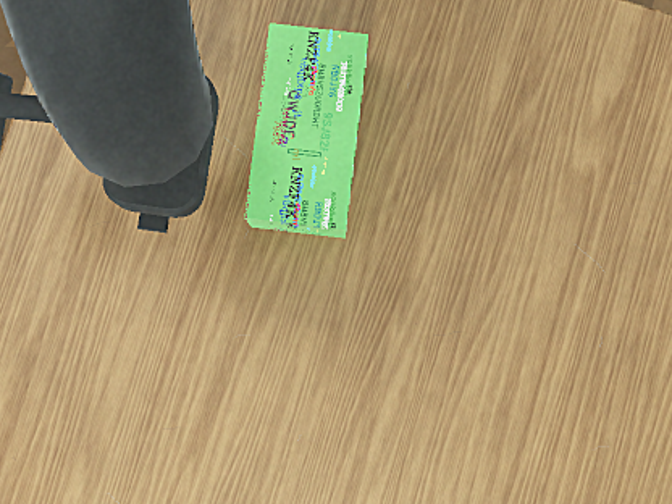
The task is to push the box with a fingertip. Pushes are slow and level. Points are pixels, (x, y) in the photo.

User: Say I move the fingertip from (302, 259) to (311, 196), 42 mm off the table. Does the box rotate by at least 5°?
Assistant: No.
